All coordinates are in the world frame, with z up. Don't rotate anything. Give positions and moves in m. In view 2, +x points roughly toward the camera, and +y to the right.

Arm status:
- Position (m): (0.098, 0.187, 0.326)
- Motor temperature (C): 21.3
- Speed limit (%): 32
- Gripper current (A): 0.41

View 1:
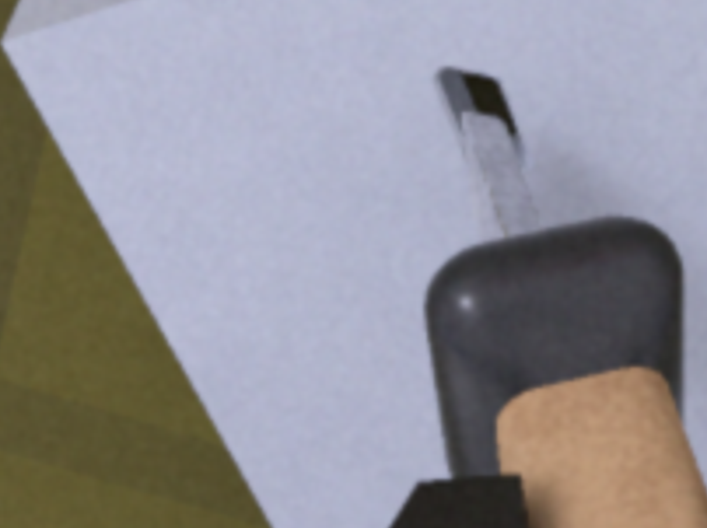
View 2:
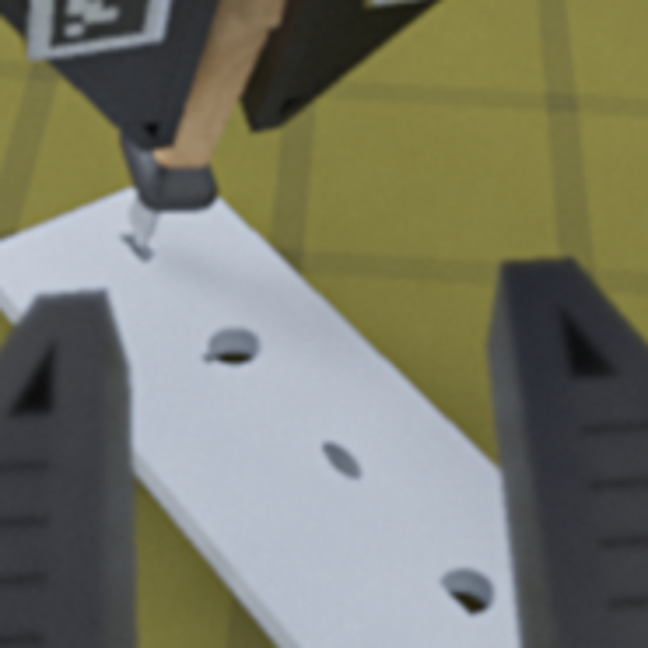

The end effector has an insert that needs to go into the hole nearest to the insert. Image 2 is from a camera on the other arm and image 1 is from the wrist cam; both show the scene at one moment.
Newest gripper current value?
0.41 A
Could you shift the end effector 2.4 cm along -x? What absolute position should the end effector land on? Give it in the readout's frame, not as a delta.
(0.074, 0.187, 0.326)
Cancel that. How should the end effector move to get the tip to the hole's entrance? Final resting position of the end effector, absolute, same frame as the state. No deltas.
(0.098, 0.187, 0.323)
